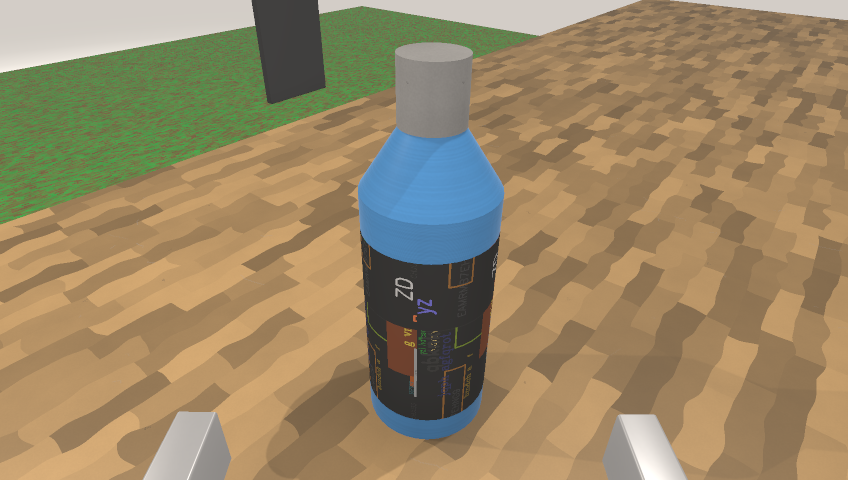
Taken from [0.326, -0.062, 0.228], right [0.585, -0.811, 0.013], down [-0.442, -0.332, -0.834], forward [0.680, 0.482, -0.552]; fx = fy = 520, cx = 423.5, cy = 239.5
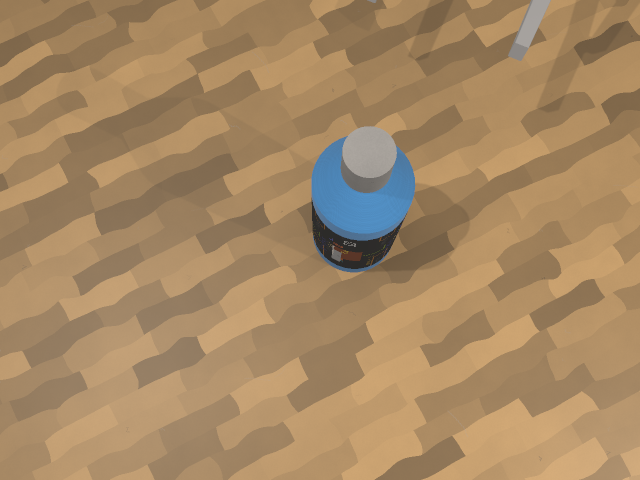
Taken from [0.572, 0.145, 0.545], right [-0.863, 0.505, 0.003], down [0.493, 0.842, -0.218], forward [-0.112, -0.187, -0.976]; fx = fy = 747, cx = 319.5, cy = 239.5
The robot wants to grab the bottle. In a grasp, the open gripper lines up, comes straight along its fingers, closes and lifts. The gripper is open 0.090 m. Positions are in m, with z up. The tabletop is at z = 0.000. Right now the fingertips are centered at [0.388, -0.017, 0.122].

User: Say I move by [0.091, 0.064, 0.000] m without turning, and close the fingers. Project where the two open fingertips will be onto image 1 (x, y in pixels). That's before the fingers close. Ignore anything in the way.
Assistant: [314, 200] and [532, 203]

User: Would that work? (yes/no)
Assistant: yes

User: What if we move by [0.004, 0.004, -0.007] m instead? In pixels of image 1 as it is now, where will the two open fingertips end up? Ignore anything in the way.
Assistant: [232, 433] and [591, 436]
